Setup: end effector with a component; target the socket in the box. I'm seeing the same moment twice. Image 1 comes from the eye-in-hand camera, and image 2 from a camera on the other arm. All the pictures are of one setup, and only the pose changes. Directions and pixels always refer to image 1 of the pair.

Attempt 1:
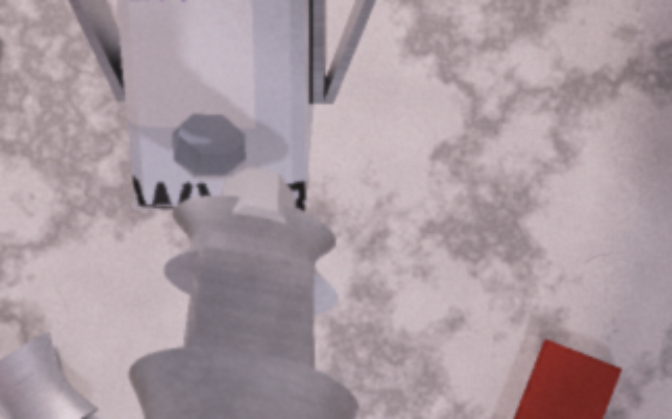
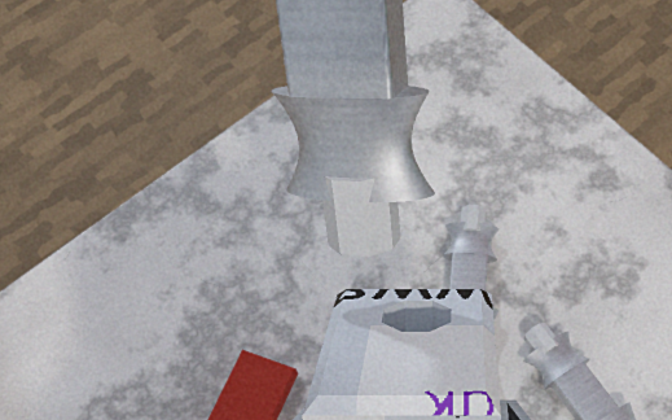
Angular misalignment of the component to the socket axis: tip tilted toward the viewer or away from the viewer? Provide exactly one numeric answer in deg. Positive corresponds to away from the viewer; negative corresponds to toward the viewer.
+1
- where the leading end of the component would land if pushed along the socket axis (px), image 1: (261, 163)
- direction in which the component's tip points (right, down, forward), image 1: [-0.01, -0.59, 0.81]

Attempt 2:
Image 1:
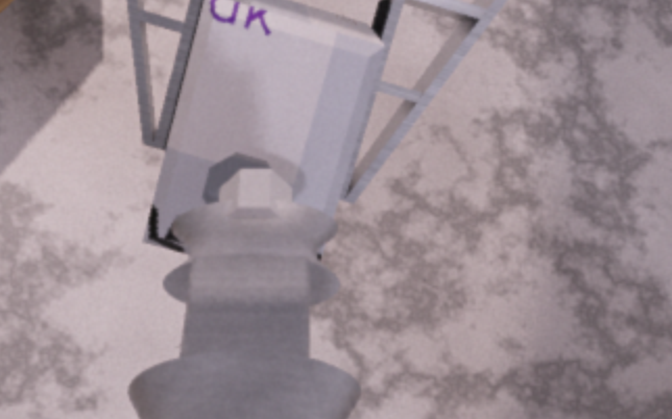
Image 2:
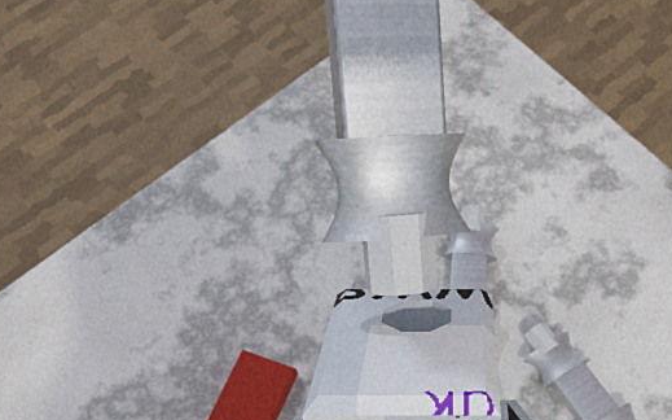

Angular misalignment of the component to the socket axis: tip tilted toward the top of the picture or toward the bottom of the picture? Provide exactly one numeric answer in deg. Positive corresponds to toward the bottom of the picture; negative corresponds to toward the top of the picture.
-17
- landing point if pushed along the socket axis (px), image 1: (257, 192)
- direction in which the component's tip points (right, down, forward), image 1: [-0.01, -0.59, 0.81]

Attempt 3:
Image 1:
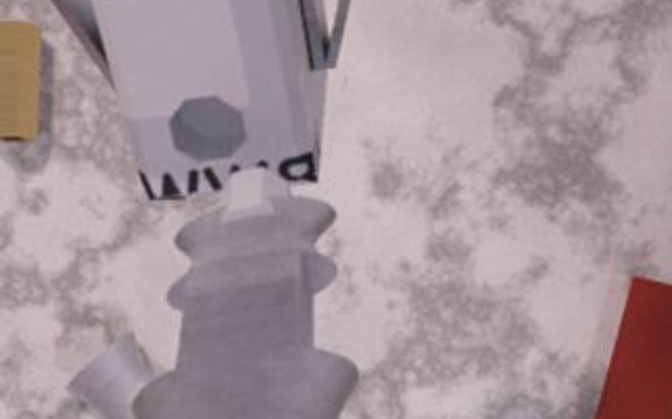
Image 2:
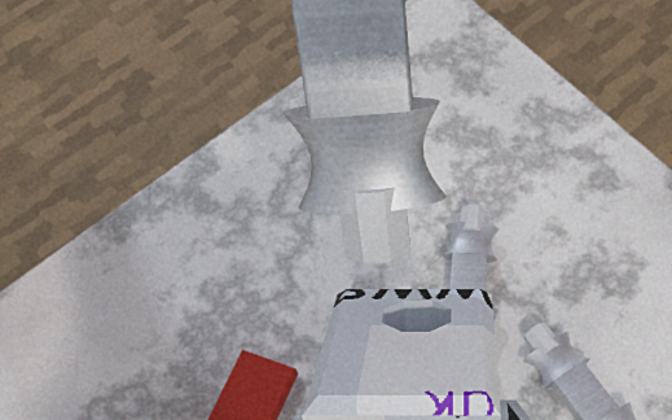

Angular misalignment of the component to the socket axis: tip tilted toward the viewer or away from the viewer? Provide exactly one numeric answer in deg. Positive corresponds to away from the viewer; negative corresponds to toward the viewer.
+3
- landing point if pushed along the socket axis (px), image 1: (260, 172)
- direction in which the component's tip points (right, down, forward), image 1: [-0.01, -0.59, 0.81]

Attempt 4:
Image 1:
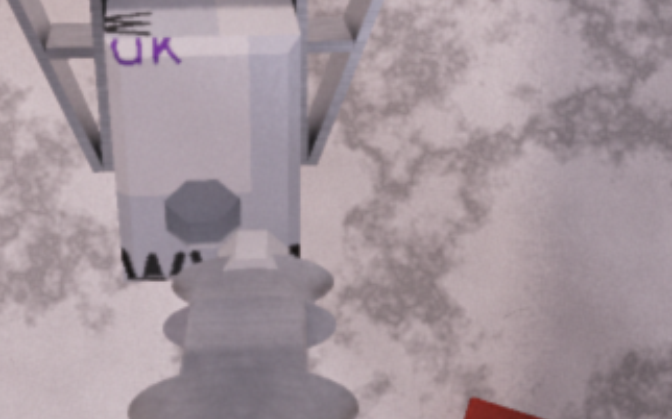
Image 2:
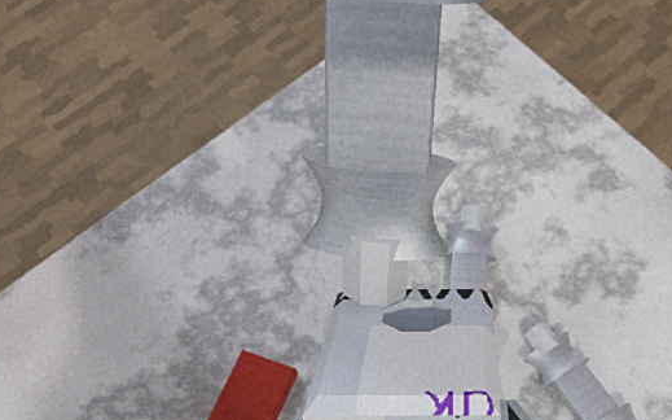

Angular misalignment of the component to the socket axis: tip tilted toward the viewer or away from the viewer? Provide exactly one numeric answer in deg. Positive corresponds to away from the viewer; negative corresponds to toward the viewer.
+7
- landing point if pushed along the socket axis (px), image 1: (254, 258)
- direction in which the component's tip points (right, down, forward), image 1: [-0.02, -0.46, 0.89]

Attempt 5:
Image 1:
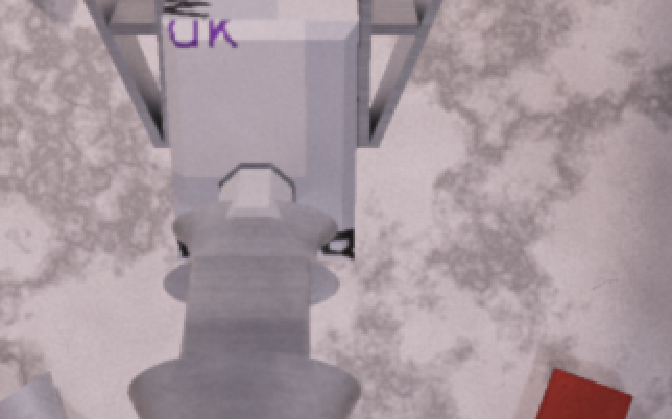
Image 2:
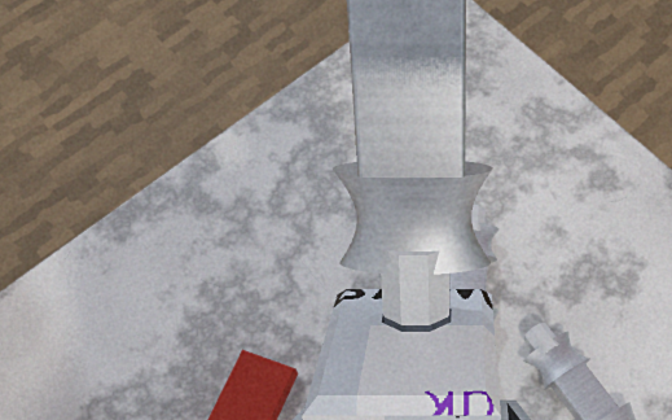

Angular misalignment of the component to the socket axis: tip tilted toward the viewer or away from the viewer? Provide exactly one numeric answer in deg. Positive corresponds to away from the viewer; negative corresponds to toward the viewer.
0
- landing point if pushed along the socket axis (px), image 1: (257, 196)
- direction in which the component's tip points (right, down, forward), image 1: [-0.01, -0.59, 0.81]

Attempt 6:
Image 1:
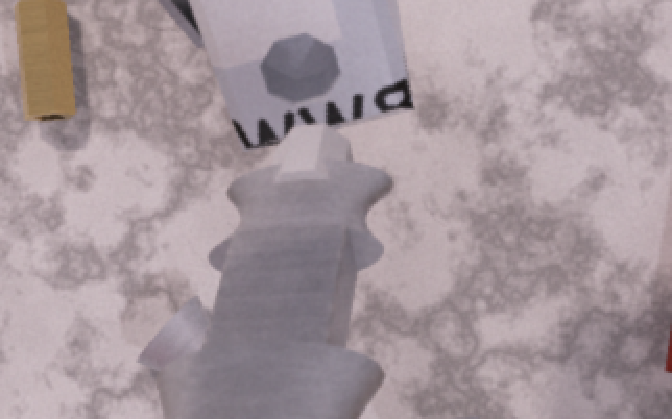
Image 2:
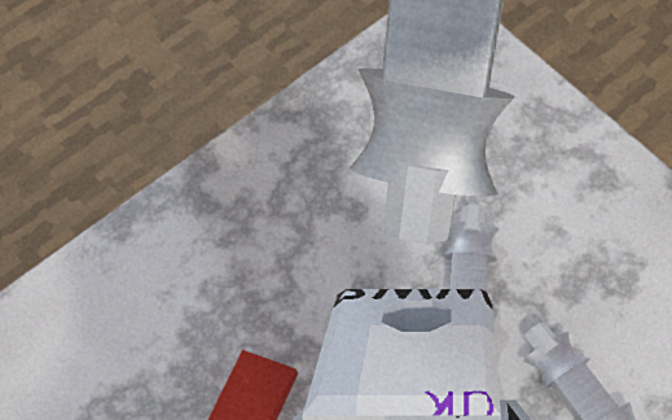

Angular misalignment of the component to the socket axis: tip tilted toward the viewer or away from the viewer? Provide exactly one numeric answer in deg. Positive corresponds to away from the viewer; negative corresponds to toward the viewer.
-2
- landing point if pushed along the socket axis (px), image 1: (314, 114)
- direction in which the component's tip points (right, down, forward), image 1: [0.11, -0.68, 0.72]
